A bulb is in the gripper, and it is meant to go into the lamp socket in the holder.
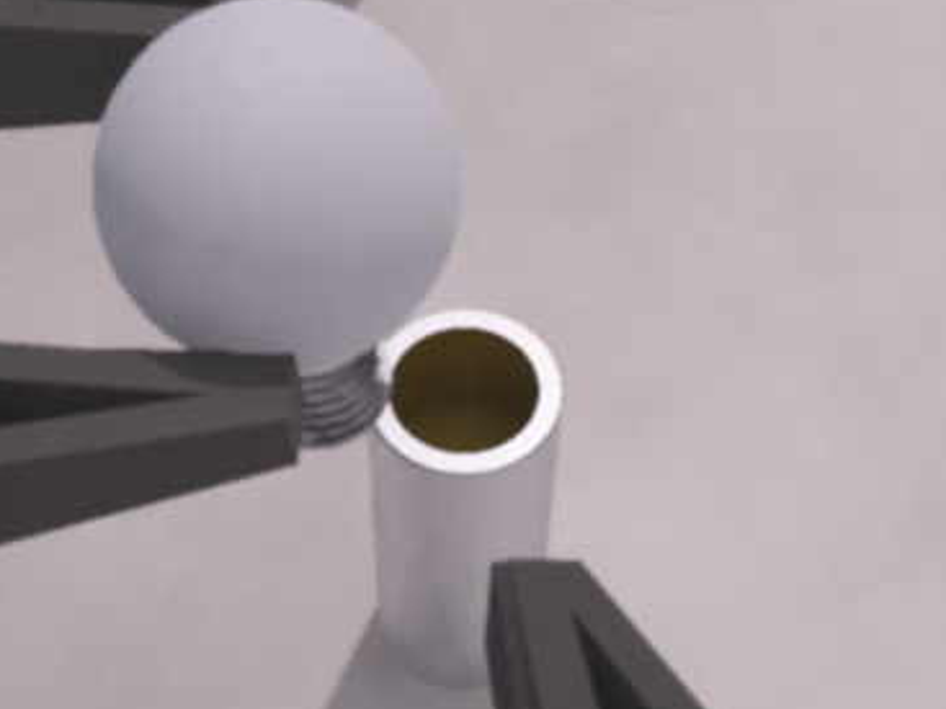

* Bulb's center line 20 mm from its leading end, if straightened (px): (309, 264)

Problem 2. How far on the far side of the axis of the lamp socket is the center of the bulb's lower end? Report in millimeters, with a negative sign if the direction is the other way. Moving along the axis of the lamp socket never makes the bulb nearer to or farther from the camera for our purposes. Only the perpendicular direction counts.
-5.5
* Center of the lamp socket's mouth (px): (464, 389)
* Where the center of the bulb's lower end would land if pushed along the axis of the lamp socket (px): (326, 441)

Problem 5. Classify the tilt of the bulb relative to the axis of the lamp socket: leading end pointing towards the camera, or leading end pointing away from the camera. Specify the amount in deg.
1.4° away
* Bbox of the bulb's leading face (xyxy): [252, 331, 391, 452]
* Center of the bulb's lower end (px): (321, 391)
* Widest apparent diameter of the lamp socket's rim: 154 px
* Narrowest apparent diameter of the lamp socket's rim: 129 px
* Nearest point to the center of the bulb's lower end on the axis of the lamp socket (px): (465, 337)

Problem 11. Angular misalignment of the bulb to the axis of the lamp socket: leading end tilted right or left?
Right
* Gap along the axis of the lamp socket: 9.2 mm
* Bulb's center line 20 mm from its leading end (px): (295, 270)
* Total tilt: 3.7°
